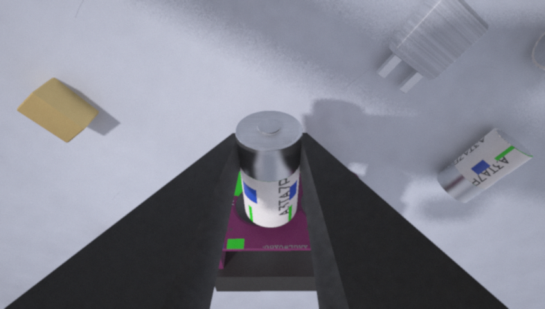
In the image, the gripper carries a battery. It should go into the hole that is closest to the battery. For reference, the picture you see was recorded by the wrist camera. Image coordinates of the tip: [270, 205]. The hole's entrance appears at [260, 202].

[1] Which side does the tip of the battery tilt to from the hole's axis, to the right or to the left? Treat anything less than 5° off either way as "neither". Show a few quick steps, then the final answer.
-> Tip at [270, 205]
50 mm back along its center line: [269, 145]
If it were straight, that would be at [269, 144]
The difference has a component of 0.0 px to the left
At about 1.93 px/mm, that's 0.0 / 1.93 = 0.0 mm
Its back end leans asin(0.0 / 50) = 0° that way
Final answer: neither
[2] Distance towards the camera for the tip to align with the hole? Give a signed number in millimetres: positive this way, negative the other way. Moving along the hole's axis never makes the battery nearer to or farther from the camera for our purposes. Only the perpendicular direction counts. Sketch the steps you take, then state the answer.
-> Tip at [270, 205], hole at [260, 202]
Gap along the axis ≈ 7.3 mm
Pushed straight in, it lands at [271, 212]
Its miss has a component of 10.3 px nearer to the camera
Scale that way ≈ 1.2 px/mm
Offset = 10.3 / 1.2 = 8.6 mm
Final answer: -8.6
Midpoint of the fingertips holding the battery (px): [270, 146]
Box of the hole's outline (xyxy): [235, 184, 285, 223]
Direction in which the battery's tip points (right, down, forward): [0.01, 0.74, 0.67]
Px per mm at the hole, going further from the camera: 1.2
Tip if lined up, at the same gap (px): [260, 195]
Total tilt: 1°
